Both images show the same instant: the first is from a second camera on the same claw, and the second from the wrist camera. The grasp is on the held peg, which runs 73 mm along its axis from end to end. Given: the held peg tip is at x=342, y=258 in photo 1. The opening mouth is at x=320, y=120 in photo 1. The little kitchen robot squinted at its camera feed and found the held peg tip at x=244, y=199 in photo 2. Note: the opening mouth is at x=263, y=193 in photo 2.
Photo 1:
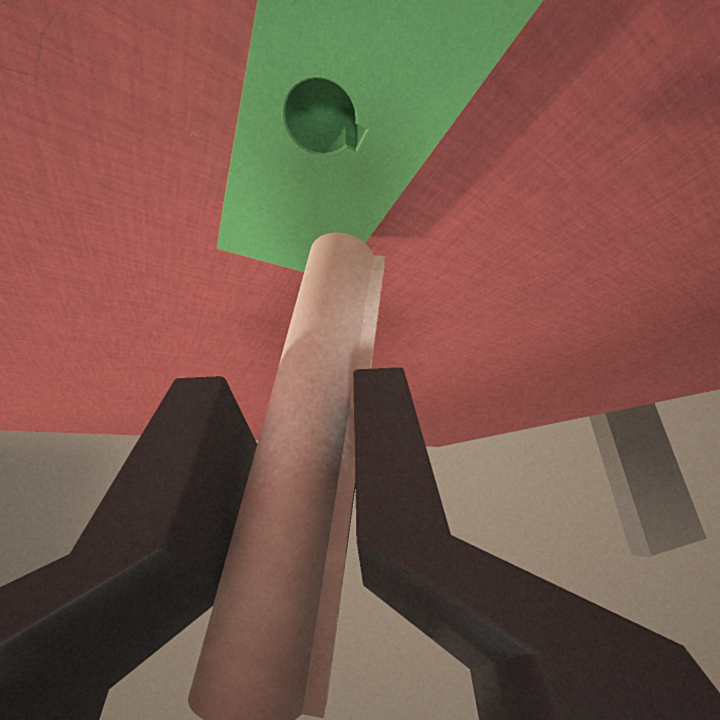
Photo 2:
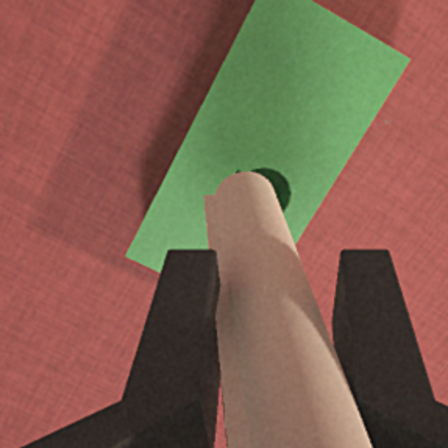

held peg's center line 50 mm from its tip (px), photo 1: x=292, y=497
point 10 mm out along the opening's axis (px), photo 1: x=320, y=150
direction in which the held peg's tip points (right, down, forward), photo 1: [0.13, -0.88, 0.45]
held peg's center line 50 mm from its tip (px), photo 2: x=282, y=348
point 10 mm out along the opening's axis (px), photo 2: x=262, y=206
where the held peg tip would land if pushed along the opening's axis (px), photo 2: x=251, y=160
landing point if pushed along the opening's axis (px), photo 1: x=339, y=162
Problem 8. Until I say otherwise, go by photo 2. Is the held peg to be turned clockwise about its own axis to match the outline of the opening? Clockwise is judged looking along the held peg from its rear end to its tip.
yes
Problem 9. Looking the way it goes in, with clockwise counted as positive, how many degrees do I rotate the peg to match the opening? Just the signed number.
+29
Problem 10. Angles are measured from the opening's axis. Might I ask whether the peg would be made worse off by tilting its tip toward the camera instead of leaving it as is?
Yes
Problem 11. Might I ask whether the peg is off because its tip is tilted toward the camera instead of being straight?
Yes
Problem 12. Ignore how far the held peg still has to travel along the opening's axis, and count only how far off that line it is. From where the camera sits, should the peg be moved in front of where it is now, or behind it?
behind
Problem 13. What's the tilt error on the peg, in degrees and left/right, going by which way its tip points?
10° left
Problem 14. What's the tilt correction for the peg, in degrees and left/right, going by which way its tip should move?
10° right
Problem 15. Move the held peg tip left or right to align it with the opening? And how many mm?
right, 4.7 mm
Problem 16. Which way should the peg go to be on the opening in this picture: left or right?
right
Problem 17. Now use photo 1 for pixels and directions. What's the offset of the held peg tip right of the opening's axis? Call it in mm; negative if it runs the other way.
+4.4
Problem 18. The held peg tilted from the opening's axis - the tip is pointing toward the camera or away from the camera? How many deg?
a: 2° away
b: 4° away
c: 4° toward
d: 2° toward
b
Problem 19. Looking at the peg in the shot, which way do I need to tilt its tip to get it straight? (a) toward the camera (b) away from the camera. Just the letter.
a
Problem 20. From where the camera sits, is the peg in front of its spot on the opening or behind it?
behind
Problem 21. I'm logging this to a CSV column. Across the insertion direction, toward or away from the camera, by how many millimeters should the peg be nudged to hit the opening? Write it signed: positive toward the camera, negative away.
10.0
